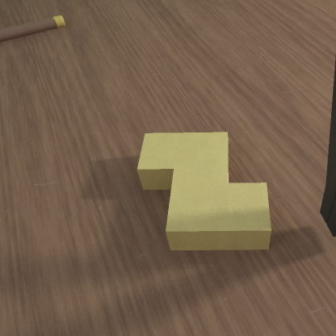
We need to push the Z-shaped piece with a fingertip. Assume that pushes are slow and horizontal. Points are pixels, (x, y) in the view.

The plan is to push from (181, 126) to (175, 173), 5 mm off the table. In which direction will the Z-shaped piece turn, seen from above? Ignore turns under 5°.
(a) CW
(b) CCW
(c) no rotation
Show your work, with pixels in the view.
In the view, it goes mostly down.
The center of mass is at (201, 186). Projected to the push's height, it's at (202, 191).
The push's line passes left of the center of mass.
Pushing down, left of the center of mass, turns it counterclockwise.
Answer: b
